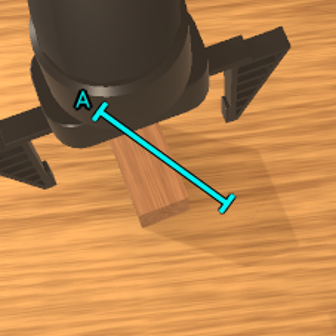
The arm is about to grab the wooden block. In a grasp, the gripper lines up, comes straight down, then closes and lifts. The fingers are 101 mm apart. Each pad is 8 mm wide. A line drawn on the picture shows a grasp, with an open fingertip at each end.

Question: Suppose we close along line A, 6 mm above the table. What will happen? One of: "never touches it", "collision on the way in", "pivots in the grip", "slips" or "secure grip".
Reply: slips
